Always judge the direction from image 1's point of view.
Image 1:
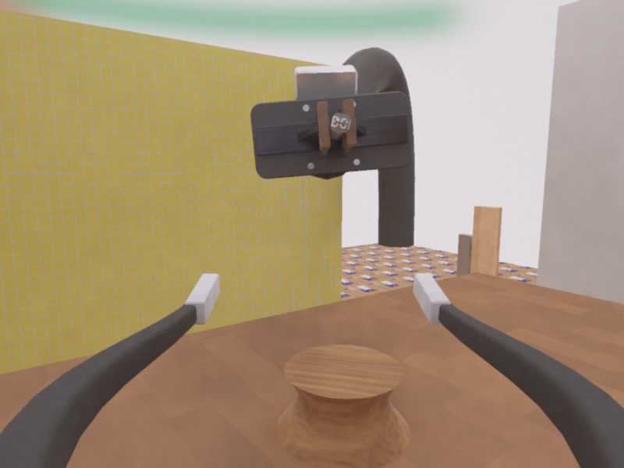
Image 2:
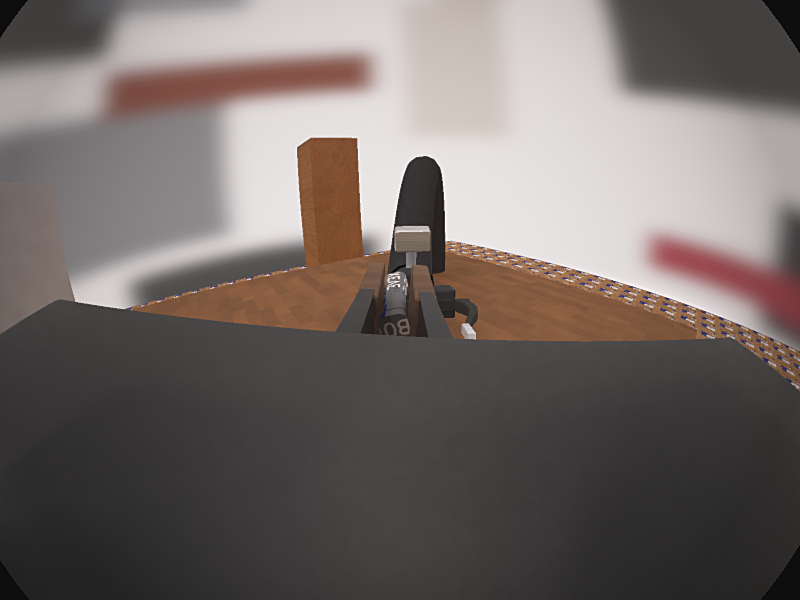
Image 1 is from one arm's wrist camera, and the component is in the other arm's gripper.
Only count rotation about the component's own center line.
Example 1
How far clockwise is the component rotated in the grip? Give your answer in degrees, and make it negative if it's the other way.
17
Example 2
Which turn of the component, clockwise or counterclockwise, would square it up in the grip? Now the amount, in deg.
17 deg counterclockwise
